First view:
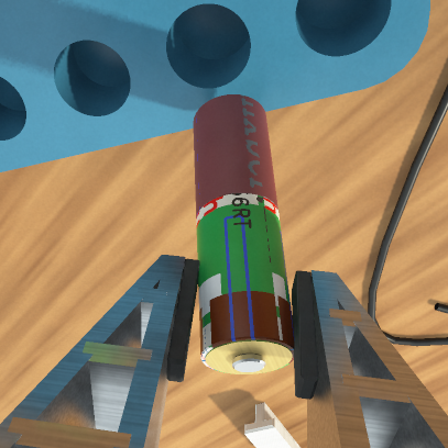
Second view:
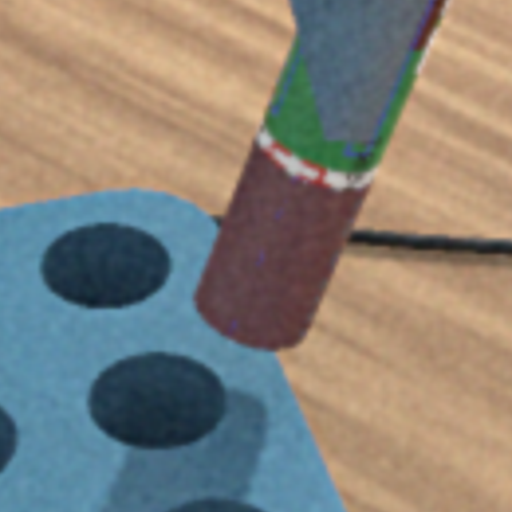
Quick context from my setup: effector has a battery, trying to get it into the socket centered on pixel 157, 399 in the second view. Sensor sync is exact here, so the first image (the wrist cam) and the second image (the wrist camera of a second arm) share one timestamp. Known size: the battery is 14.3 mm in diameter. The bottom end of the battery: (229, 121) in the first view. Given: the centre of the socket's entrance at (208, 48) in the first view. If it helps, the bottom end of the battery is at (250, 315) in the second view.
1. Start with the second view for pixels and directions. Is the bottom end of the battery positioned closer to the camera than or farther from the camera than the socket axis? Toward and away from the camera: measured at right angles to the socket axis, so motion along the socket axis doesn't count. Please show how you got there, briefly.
The second view: leading end at (250, 315), socket at (157, 399)
The first view: leading end at (229, 121), socket at (208, 48)
Let g be the gap along the axis, d the offset away from the second view's camera, and s the offset to the right in the second view
s ≈ 11.0 mm
In the second view it looks 9.9 mm out along the axis: 0.71 g + 0.7 d - 0.02 s = 9.9
In the first view it looks 7.4 mm across the axis (right is positive): 0.98 d + 0.22 s = 7.4
Solving: g = 9.2 mm, d = 5.1 mm
Answer: Farther
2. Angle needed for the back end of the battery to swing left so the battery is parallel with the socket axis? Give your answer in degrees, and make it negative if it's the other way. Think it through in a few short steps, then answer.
Leading end at (250, 315)
20 mm back along its center line: (305, 179)
If it were straight, that would be at (252, 185)
The difference has a component of 53.2 px right
At about 8.82 px/mm, that's 53.2 / 8.82 = 6.0 mm
Its back end leans asin(6.0 / 20) = 17° that way, so its leading end points left
Answer: 17
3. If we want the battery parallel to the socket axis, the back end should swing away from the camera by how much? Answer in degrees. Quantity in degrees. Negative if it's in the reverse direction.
-7
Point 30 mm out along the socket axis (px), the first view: (191, 116)
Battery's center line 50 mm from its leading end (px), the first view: (248, 358)
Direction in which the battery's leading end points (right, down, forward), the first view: [0.02, -0.85, 0.53]
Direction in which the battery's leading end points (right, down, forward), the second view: [-0.33, 0.77, 0.54]
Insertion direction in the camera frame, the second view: [-0.04, 0.73, 0.68]
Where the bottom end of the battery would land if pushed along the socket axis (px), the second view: (248, 370)
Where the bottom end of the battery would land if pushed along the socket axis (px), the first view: (231, 101)
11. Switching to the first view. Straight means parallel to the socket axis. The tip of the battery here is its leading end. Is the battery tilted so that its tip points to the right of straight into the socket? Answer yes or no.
no
